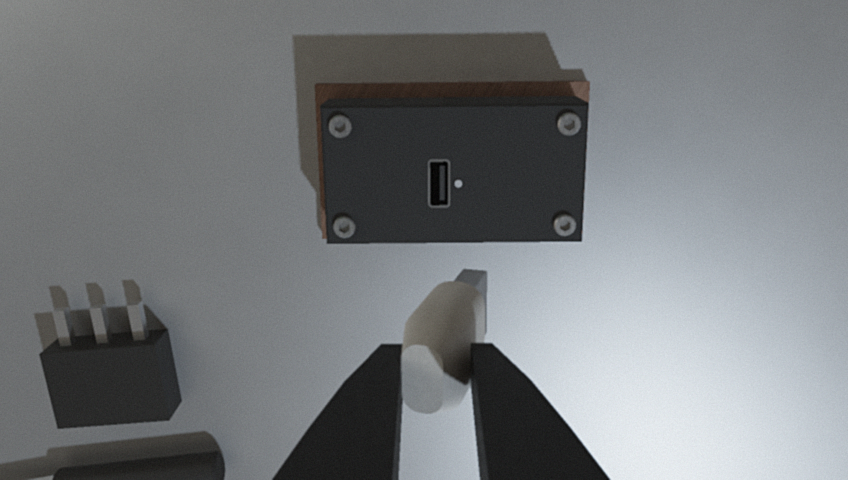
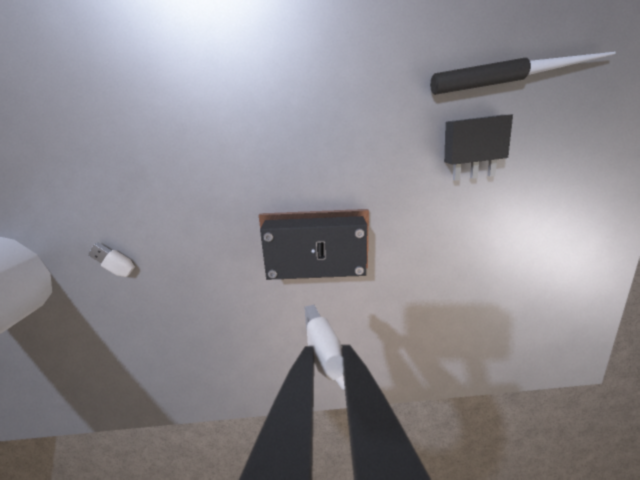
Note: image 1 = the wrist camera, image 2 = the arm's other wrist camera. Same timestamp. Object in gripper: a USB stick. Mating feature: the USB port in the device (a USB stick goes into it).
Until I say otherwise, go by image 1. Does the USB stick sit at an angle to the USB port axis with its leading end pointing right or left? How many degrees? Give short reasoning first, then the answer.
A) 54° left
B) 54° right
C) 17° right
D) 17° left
Leading end at (475, 301)
30 mm back along its center line: (424, 375)
If it were straight, that would be at (487, 377)
The difference has a component of 62.7 px left
At about 7.12 px/mm, that's 62.7 / 7.12 = 8.8 mm
Its back end leans asin(8.8 / 30) = 17° that way, so its leading end points right
=> C
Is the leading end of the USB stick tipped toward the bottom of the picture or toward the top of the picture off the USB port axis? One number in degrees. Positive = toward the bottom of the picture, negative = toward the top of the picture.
-1
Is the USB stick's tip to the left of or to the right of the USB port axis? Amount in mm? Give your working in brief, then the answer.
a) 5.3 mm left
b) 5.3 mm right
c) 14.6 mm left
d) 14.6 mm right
Leading end at (475, 301), USB port at (439, 183)
Gap along the axis ≈ 81.3 mm
Pushed straight in, it lands at (457, 198)
Its miss has a component of 18.8 px right
Scale that way ≈ 3.58 px/mm
Offset = 18.8 / 3.58 = 5.3 mm
=> b
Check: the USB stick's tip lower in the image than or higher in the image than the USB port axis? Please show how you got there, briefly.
Leading end at (475, 301), USB port at (439, 183)
Gap along the axis ≈ 81.3 mm
Pushed straight in, it lands at (457, 198)
Its miss has a component of 14.4 px toward the bottom of the picture
Scale that way ≈ 3.5 px/mm
Offset = 14.4 / 3.5 = 4.1 mm
=> lower
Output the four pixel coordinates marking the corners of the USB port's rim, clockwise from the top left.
(429, 161), (448, 161), (448, 205), (430, 205)
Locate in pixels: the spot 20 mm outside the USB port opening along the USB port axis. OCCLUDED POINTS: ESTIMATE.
(440, 199)
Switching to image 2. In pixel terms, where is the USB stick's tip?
(310, 316)
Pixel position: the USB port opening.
(320, 250)
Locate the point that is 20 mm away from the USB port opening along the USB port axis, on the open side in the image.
(321, 263)
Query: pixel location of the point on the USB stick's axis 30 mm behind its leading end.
(333, 365)
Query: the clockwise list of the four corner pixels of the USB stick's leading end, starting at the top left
(304, 306), (314, 304), (315, 327), (306, 329)
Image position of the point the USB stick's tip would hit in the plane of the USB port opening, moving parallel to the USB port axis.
(313, 245)
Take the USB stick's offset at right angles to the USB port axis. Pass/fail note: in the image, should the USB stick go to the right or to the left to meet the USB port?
To the right
